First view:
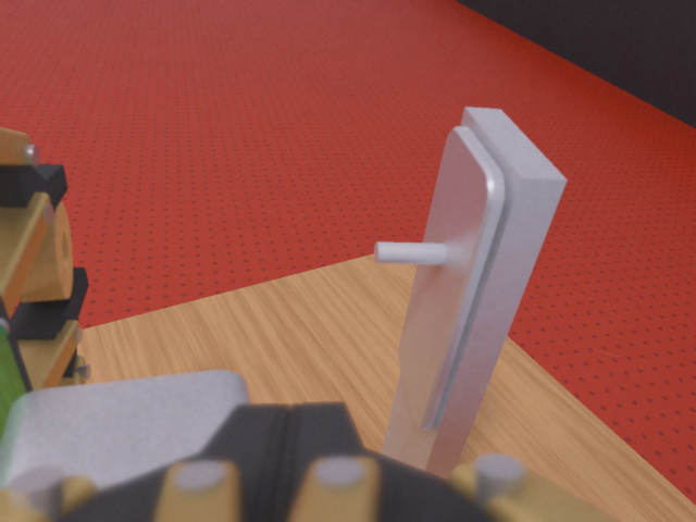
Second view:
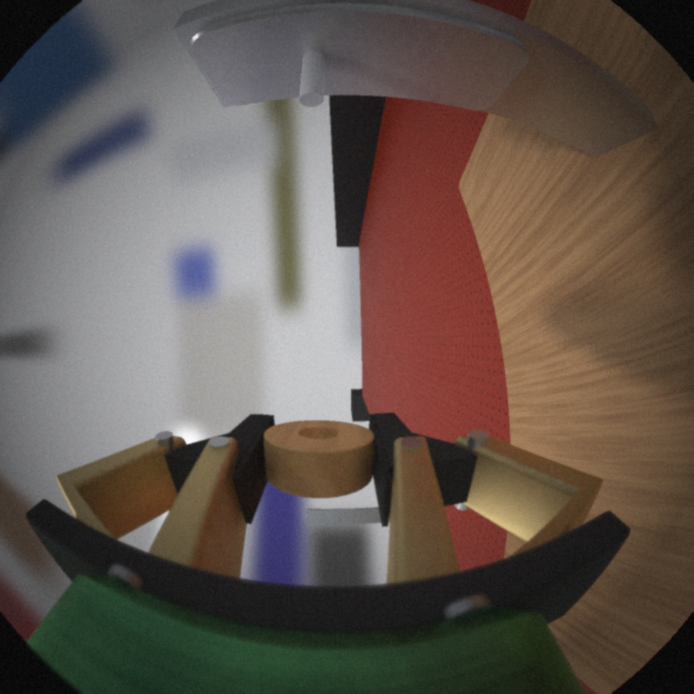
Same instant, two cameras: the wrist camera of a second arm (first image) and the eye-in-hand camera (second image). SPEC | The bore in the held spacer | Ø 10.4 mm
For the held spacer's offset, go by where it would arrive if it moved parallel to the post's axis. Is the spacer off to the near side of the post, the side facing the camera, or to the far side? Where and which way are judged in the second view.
near

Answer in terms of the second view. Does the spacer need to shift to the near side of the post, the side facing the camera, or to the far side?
far

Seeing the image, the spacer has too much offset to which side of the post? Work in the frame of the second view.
The right

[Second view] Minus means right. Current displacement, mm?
-0.9 mm

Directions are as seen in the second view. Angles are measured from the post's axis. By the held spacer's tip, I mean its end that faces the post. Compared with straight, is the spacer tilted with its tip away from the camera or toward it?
It's tilted with its tip away from the camera.

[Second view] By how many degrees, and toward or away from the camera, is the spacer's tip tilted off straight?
11 degrees, away from the camera.

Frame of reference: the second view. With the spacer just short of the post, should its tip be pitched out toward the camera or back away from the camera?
Out toward the camera

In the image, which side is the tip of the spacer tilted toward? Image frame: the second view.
Right

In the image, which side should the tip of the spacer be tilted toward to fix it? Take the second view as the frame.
Left

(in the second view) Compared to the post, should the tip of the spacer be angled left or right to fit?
Left.
